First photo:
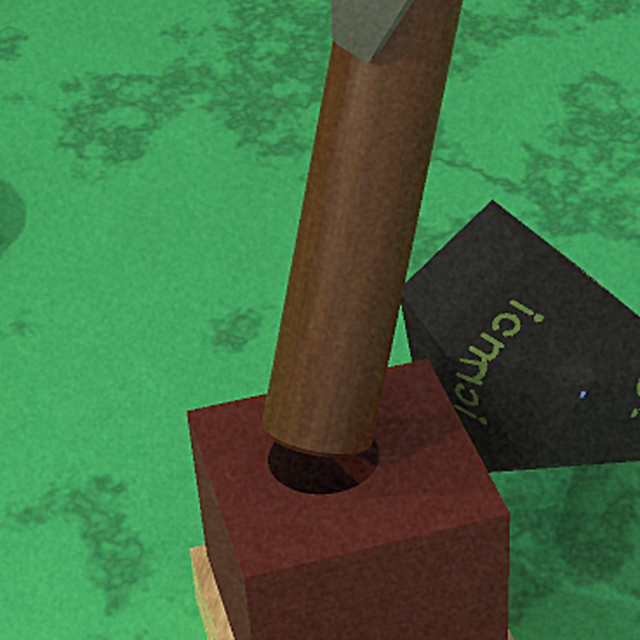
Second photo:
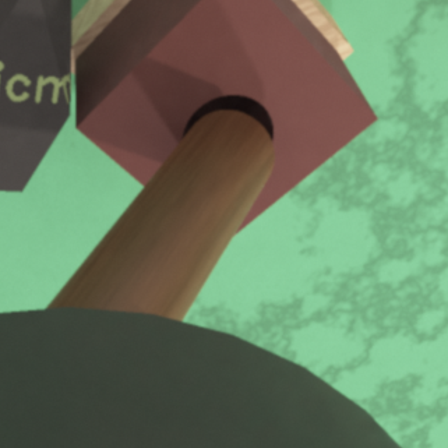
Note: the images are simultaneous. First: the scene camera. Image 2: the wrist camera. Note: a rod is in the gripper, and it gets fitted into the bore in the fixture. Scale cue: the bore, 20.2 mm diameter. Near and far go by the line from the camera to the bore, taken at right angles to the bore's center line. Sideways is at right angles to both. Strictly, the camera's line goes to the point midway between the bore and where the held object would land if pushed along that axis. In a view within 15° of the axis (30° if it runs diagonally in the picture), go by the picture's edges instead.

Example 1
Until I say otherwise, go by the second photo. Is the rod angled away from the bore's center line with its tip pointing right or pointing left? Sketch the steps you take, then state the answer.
Tip at x=230, y=152
50 mm back along its center line: x=147, y=271
If it were straight, that would be at x=271, y=288
The difference has a component of 113.3 px left
At about 5.73 px/mm, that's 113.3 / 5.73 = 19.8 mm
Its tail end leans asin(19.8 / 50) = 23° that way, so its tip points right
=> Right
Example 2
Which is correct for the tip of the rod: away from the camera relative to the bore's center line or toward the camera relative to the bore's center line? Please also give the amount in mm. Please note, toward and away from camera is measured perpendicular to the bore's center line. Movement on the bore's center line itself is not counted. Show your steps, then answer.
The second photo: tip at x=230, y=152, bore at x=227, y=138
The first photo: tip at x=315, y=439, bore at x=323, y=456
Let g be the gap along the axis, d the offset away from the second photo's camera, and s the offset to the right in the second photo
s ≈ -0.2 mm
In the second photo it looks 3.0 mm out along the axis: 0.48 g + 0.88 d = 3.0
In the first photo it looks 3.2 mm out along the axis: 0.75 g + 0.15 d - 0.64 s = 3.2
Solving: g = 3.8 mm, d = 1.3 mm
=> Away, 1.3 mm
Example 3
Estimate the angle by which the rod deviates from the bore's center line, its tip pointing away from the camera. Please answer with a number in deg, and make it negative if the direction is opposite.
+10
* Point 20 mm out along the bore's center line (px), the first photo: x=317, y=369
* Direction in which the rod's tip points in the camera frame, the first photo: [-0.21, 0.93, 0.29]
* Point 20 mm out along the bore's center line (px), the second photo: x=241, y=184
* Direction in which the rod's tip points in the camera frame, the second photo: [0.43, -0.61, 0.67]
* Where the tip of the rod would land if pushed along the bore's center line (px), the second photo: x=228, y=143
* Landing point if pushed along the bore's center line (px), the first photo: x=317, y=455
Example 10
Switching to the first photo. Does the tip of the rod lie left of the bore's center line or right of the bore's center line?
Left
